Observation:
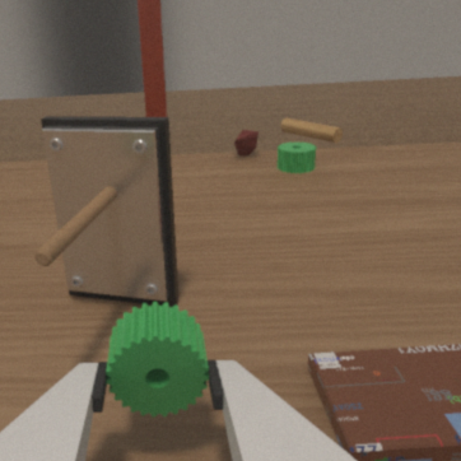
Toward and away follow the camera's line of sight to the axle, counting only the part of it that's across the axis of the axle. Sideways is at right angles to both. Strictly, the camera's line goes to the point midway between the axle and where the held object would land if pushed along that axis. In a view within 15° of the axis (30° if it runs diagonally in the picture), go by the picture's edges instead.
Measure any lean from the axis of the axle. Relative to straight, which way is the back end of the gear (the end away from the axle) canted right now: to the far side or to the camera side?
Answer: Camera side

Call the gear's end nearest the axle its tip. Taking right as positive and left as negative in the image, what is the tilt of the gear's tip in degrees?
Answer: -14.2°

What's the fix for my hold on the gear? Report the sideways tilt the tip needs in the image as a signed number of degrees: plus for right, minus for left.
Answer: 14.2°

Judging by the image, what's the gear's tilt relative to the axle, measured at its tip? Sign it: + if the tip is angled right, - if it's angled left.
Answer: -14.2°

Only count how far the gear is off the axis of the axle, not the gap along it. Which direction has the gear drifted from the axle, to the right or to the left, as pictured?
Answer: It has drifted to the right.

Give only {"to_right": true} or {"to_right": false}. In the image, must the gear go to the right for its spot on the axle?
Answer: {"to_right": false}

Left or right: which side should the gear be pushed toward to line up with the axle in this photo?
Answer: left
